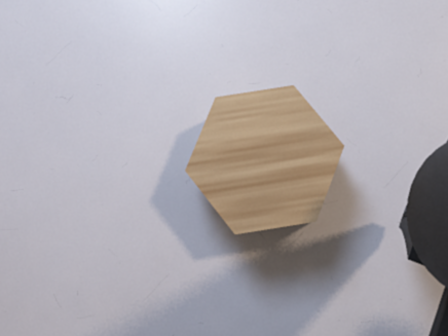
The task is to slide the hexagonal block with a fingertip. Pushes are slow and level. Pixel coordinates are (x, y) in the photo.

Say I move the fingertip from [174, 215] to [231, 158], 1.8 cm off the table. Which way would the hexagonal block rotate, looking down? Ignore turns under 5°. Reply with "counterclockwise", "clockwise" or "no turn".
clockwise
